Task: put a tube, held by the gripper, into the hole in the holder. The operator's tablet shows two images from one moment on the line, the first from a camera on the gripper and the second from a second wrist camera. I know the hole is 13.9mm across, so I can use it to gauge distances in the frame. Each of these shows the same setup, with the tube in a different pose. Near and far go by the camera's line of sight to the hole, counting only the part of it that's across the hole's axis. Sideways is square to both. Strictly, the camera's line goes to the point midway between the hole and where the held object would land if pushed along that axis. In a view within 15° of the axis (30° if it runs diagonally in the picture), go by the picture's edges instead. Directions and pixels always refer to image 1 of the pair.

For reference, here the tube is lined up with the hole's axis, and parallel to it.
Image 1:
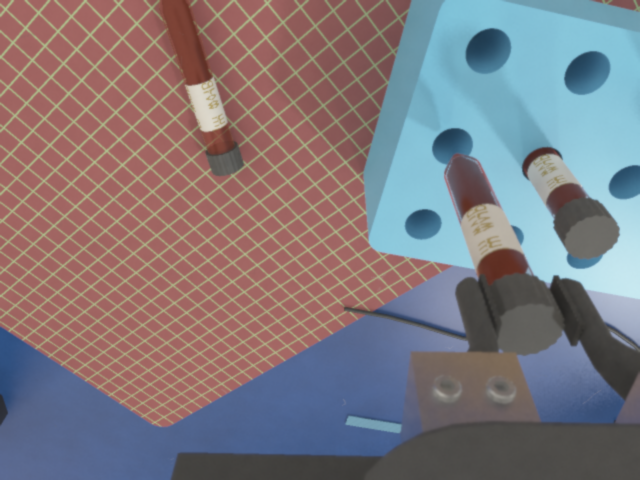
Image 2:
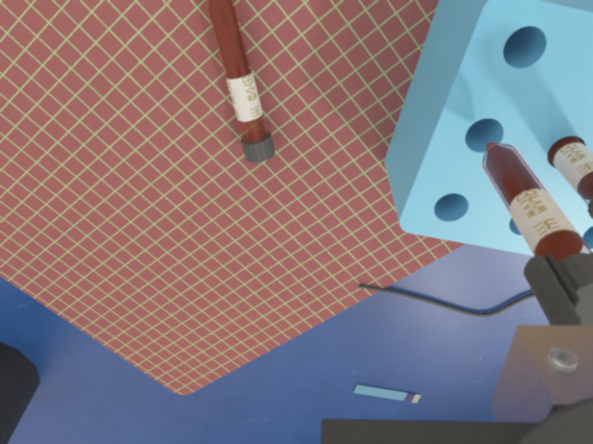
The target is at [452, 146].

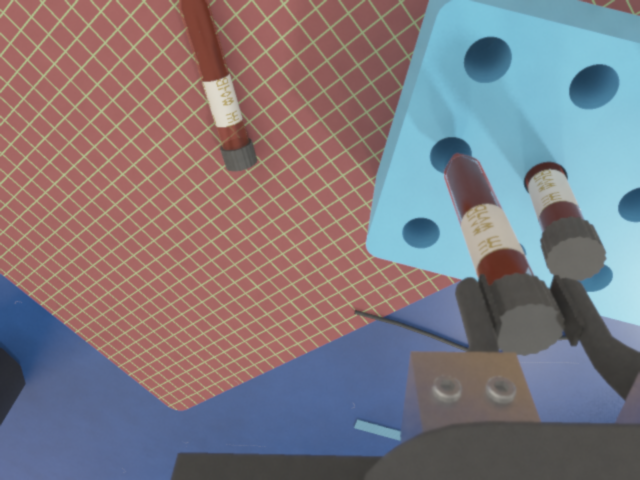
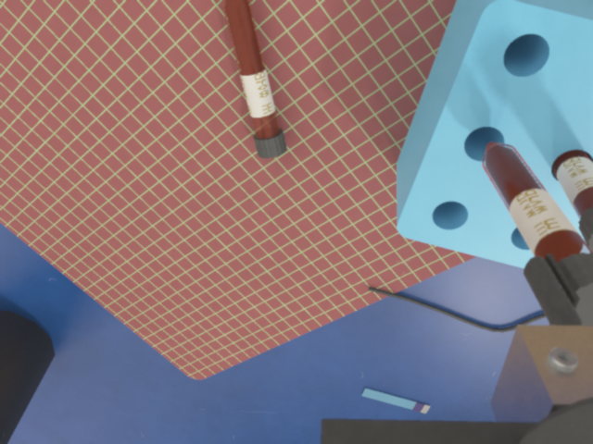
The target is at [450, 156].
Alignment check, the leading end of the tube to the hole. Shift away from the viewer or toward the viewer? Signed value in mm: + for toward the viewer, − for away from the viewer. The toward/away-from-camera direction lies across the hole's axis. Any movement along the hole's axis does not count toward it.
-0.4

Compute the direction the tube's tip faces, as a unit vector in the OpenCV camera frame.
[0.03, -0.57, 0.82]

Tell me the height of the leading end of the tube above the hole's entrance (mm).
2.7 mm

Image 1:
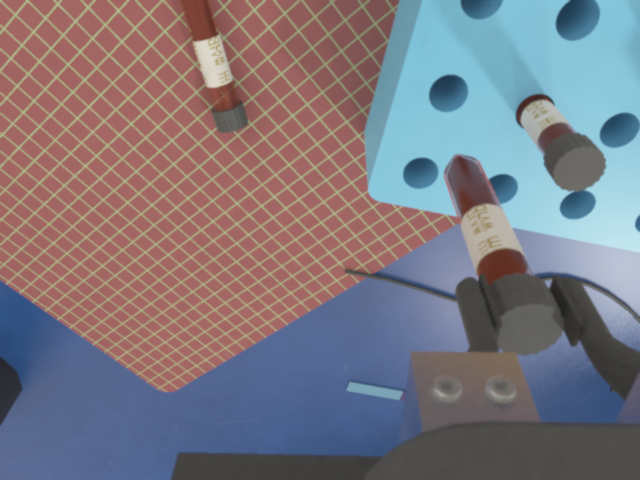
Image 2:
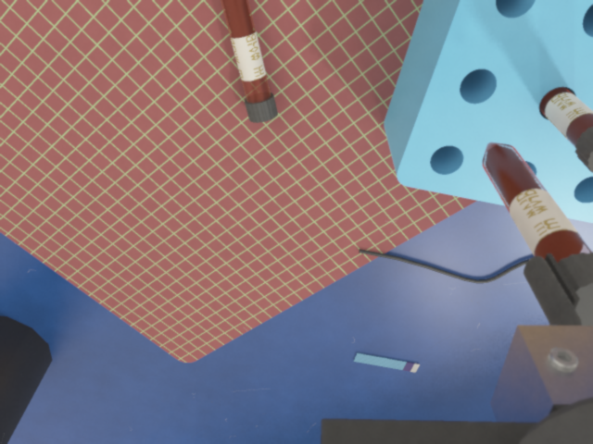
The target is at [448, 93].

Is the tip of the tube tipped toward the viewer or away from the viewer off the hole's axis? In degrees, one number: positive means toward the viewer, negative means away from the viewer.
+0.3

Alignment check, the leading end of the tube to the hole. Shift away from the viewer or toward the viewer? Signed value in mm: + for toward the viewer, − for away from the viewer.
+11.1

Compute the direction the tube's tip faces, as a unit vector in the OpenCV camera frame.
[0.03, -0.57, 0.82]

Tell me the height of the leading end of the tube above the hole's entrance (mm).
25.9 mm

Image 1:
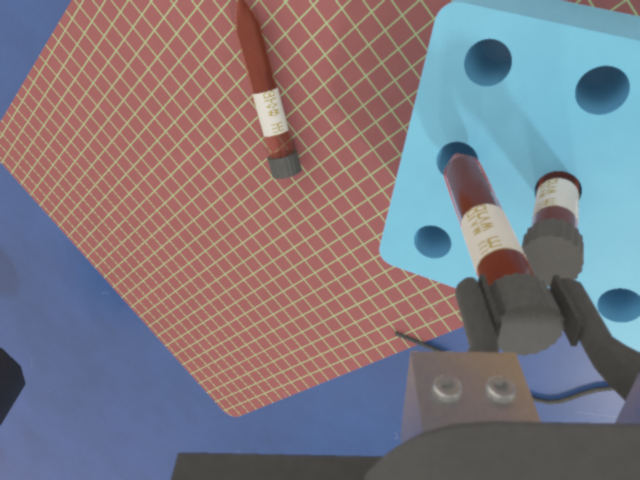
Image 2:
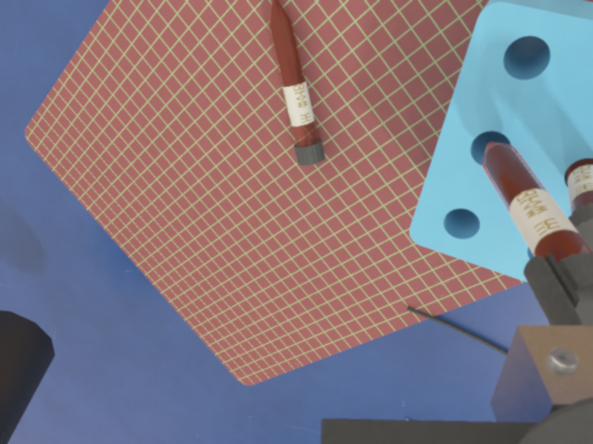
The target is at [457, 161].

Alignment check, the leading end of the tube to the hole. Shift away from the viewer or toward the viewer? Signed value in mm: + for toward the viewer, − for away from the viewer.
-1.5

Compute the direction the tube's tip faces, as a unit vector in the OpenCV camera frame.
[0.03, -0.57, 0.82]

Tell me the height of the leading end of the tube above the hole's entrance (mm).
0.7 mm

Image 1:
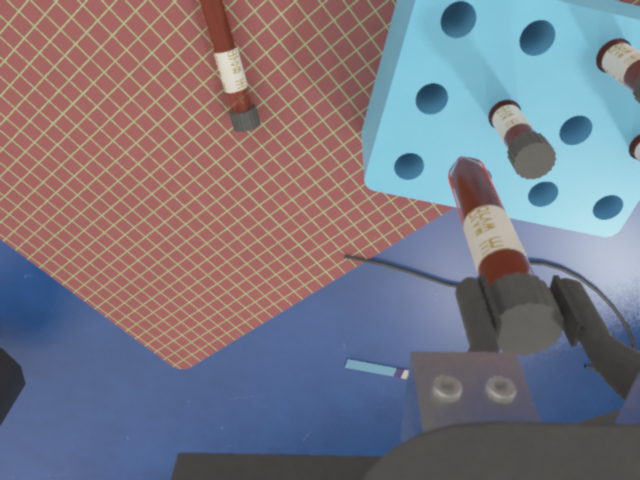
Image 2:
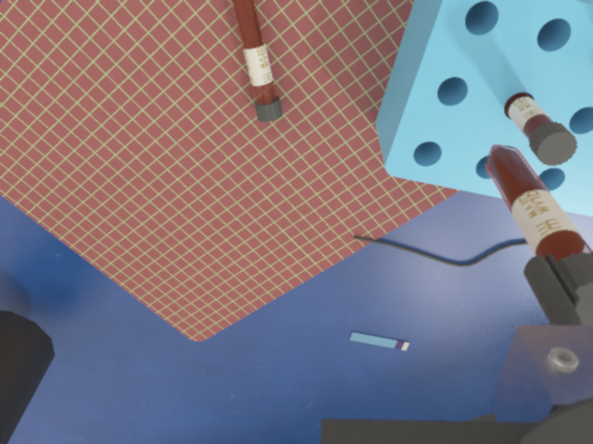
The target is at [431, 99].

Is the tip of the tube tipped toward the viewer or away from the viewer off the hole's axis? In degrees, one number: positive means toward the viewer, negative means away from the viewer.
-0.6

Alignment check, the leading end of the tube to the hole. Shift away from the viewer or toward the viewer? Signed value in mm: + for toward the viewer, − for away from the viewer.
-0.6

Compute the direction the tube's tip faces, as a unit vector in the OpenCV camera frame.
[0.05, -0.56, 0.83]

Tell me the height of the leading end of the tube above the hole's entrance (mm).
60.9 mm
